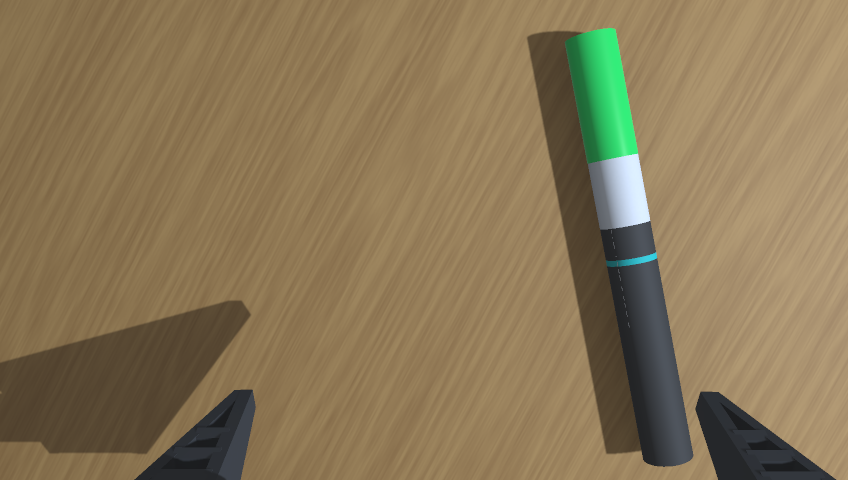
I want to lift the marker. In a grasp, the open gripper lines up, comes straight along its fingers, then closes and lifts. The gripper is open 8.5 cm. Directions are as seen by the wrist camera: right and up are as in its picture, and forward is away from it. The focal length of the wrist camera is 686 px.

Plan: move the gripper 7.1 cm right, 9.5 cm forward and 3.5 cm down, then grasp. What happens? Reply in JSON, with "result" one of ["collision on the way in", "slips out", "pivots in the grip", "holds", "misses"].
{"result": "holds"}

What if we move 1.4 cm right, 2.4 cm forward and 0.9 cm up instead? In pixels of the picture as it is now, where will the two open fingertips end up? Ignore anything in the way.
(343, 336) and (717, 337)

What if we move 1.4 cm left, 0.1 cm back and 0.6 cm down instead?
(177, 433) and (624, 435)

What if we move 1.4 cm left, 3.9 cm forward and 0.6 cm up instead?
(235, 339) and (577, 341)

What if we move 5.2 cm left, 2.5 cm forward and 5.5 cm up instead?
(53, 130) and (425, 131)
